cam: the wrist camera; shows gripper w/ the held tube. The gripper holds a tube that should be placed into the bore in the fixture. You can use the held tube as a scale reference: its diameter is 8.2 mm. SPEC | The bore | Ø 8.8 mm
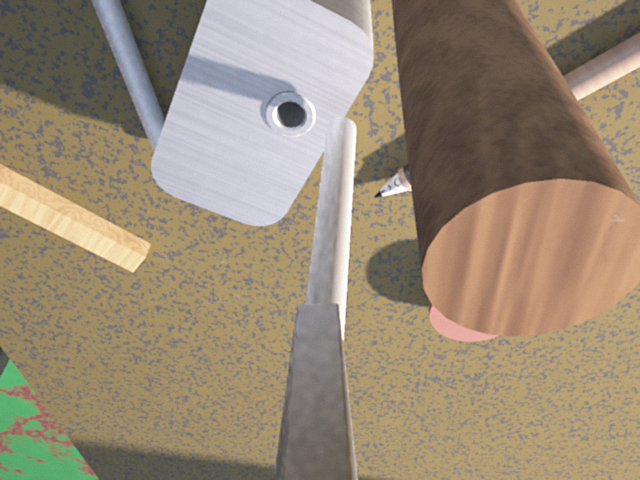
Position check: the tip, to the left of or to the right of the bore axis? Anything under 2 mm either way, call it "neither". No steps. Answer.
right
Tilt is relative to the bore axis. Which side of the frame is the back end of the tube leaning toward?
Left
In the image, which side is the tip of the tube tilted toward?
Right
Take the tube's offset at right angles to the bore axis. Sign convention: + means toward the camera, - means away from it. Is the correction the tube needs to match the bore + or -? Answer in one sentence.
The correction is -.
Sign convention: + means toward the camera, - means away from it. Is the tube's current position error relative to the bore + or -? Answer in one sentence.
The error is +.
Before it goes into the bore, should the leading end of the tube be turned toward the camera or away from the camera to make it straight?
away
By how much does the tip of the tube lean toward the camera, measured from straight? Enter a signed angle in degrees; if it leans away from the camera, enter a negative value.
4°
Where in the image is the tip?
(341, 128)
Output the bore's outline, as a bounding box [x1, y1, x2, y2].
[275, 102, 305, 128]
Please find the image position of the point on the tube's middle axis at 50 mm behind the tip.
(329, 261)
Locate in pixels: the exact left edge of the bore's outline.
(275, 114)
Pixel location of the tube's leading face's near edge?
(343, 116)
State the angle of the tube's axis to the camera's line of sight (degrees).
36 degrees
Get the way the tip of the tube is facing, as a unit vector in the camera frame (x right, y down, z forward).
[0.08, -0.73, 0.68]
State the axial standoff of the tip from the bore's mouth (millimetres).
8 mm
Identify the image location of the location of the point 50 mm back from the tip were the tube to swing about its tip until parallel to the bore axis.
(338, 251)
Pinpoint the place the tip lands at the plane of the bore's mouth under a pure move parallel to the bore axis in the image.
(341, 113)
